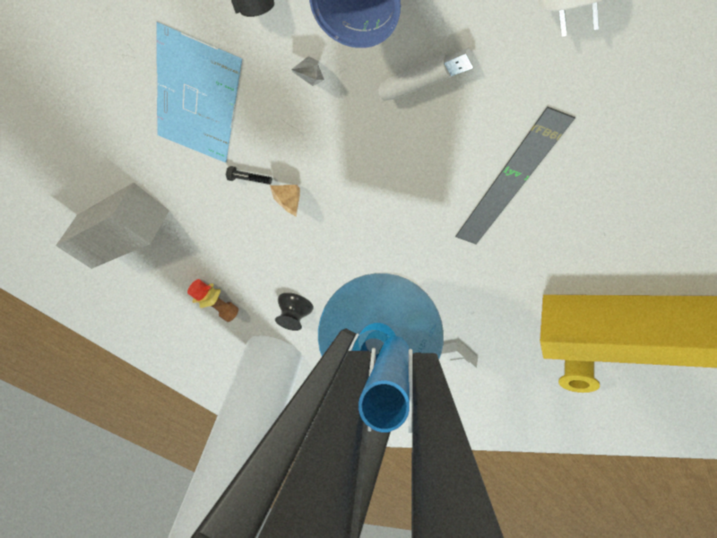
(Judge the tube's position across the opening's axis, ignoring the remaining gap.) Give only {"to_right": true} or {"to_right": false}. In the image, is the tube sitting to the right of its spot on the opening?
{"to_right": true}
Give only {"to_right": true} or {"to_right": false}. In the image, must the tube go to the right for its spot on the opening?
{"to_right": false}
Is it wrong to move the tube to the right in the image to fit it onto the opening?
Yes
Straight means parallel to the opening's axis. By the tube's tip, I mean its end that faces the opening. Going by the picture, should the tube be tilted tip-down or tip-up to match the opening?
tip-up
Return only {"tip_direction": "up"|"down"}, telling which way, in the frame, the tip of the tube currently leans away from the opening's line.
{"tip_direction": "down"}
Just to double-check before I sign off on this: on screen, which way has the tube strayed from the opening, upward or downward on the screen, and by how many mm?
Upward, 5.1 mm
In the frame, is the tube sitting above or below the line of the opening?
Above
